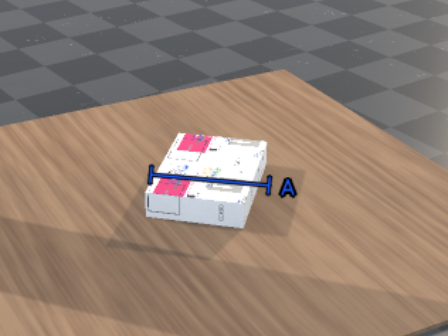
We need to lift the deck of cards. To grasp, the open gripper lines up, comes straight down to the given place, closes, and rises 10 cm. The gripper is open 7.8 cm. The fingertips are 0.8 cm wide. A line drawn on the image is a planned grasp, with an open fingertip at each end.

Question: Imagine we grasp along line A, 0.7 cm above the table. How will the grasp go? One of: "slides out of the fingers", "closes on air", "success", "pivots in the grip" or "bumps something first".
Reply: success
